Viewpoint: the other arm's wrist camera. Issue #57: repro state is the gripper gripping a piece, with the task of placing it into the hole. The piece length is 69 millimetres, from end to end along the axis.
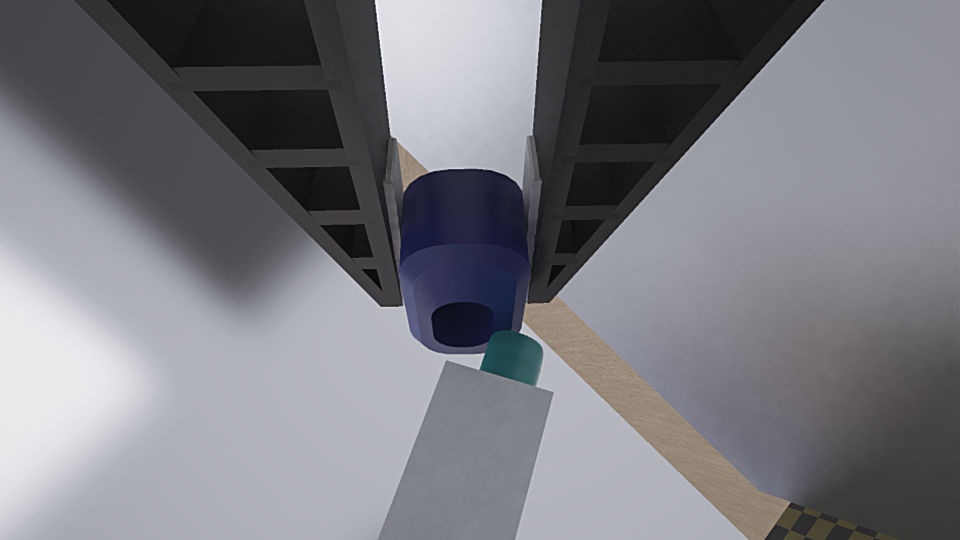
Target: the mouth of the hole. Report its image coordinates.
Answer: [463, 326]
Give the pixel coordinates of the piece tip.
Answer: [516, 352]
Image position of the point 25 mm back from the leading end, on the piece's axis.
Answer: [471, 495]
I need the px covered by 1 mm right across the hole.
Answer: 6.0
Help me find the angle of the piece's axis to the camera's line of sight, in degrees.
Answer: 65°
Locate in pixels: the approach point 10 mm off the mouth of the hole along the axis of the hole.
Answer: [464, 383]
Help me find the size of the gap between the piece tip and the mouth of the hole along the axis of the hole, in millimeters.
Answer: 2.2 mm
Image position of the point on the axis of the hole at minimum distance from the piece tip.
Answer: [463, 338]
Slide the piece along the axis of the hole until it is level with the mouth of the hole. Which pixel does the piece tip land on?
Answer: [515, 341]
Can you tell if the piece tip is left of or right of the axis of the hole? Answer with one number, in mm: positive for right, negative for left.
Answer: +8.9
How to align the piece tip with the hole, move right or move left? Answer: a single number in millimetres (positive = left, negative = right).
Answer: +8.9
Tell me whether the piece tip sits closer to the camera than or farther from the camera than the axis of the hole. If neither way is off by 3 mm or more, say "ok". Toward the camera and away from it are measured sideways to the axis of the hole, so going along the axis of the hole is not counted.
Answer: Farther
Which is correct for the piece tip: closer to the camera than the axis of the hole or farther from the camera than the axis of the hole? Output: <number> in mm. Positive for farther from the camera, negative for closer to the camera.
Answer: +6.8
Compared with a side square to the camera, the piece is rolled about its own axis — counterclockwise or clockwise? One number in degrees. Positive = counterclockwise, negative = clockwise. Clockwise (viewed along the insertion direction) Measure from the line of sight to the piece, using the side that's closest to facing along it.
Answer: +5
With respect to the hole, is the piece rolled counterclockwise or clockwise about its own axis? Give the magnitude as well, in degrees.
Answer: Counterclockwise, 1°
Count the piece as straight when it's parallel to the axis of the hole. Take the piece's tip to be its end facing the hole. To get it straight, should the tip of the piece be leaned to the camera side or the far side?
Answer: Lean it 2° to the camera side.
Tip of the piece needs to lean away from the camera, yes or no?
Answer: No
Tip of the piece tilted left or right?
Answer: Right
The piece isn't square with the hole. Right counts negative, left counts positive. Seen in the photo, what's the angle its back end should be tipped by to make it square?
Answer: -19°
